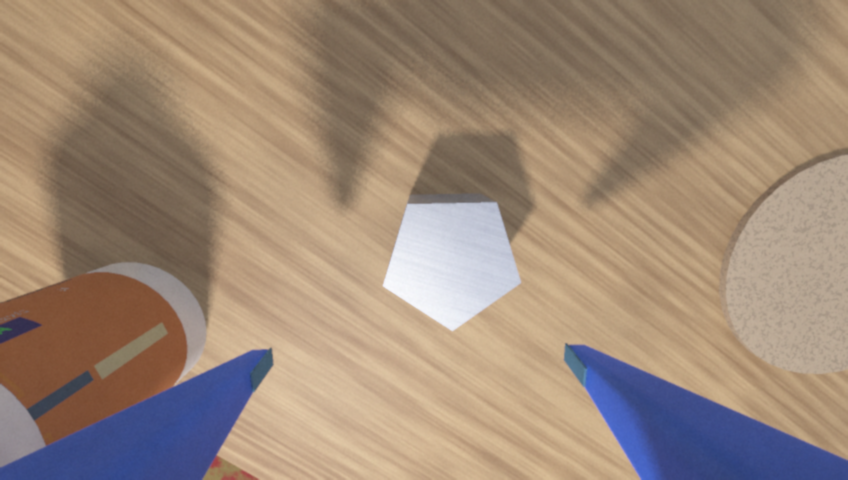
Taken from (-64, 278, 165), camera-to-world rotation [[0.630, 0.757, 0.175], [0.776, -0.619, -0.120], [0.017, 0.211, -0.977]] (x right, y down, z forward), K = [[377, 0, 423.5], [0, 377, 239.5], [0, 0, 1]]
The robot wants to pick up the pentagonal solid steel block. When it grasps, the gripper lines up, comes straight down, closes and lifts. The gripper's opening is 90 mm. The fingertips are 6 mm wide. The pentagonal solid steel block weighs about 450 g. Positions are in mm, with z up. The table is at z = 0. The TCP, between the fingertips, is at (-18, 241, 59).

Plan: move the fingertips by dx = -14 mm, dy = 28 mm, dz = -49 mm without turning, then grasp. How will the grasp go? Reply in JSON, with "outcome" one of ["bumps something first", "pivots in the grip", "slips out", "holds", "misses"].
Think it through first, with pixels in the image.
Open fingertips: (341, 234) and (555, 232)
Their height above the table: 10 mm
Way in: clear.
The fingers overlap it by 25 mm from their tips.
Width at the pads: 42 mm
Once gripped, the pads press on it about 20° from head-on.
Weight: about 450 g
Center of mass: (448, 251), 6 mm horizontally from the middle of where it's gripped
The pads can hold that.
Answer: {"outcome": "holds"}
